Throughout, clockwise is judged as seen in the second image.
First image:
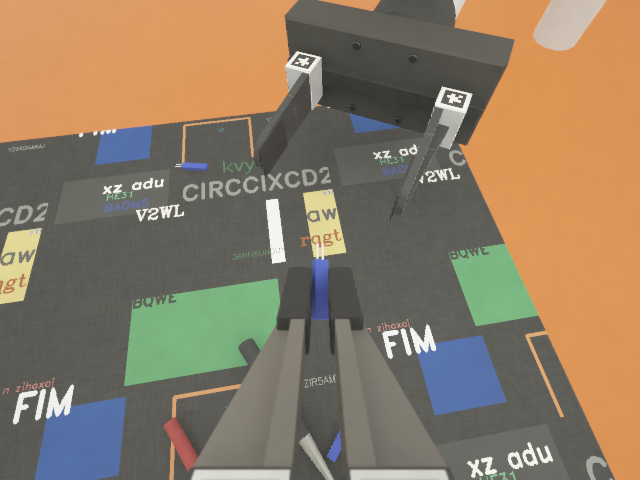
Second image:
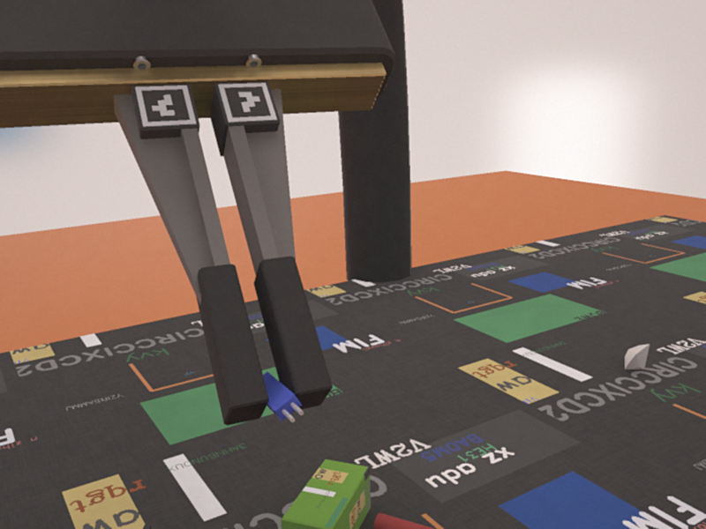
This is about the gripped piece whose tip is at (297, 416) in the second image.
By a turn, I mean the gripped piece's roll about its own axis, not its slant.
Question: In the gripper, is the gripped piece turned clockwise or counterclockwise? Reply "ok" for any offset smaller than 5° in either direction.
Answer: counterclockwise
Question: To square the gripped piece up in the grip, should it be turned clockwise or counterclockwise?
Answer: clockwise
